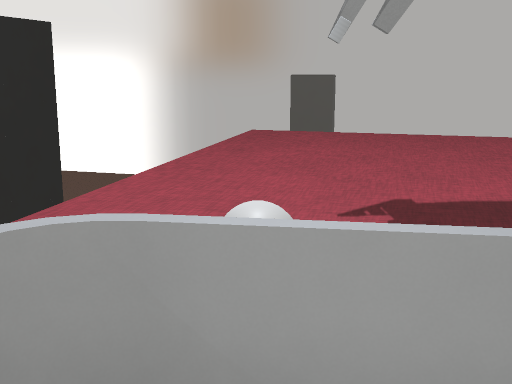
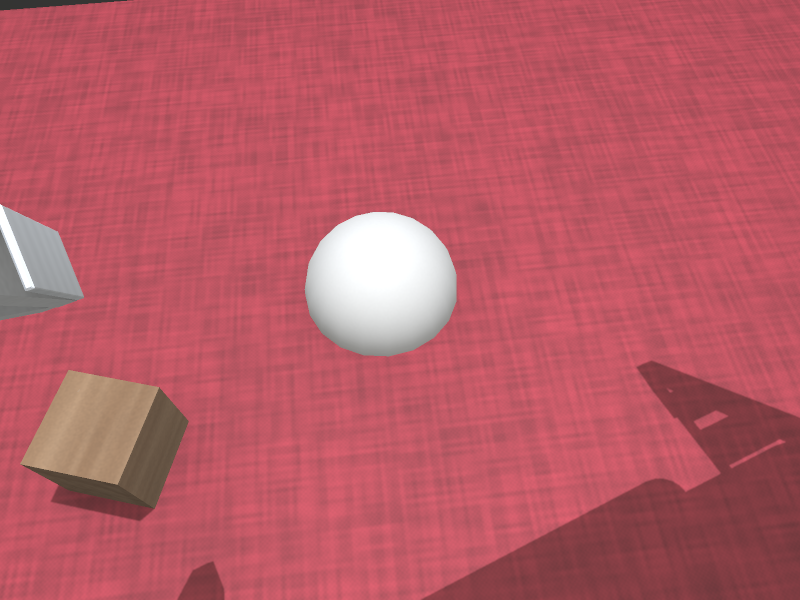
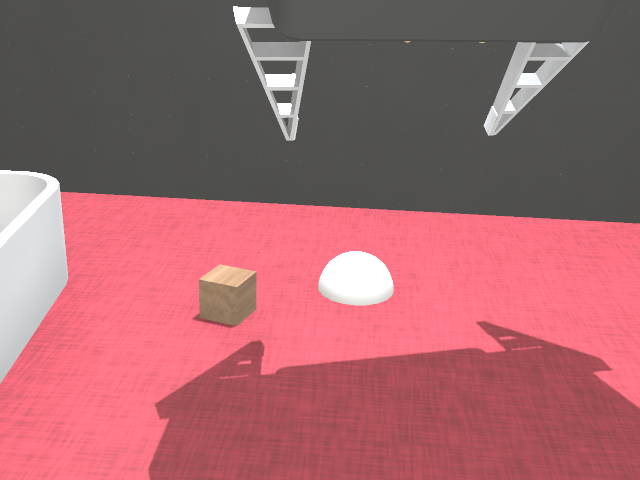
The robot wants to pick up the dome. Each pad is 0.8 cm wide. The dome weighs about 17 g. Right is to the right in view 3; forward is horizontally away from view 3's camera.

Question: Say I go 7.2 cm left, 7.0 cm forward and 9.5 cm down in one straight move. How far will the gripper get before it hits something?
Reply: All the way
